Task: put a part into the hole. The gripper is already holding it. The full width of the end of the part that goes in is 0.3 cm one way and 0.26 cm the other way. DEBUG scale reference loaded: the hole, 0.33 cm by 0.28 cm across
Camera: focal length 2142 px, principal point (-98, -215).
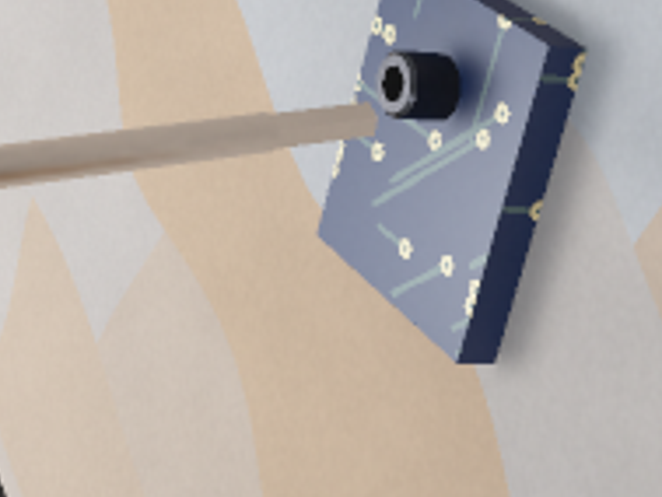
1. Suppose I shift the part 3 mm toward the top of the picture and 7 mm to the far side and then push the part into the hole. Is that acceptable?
No. Tilt the part's back end 8° toward the top of the picture and 8° to the far side, pivoting on its tip. Then make that move, and slide it straight in.
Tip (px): (366, 119)
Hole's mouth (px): (392, 83)
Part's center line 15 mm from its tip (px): (213, 139)
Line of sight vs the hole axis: 55°
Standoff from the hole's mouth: 7 mm
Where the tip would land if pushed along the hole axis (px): (442, 124)
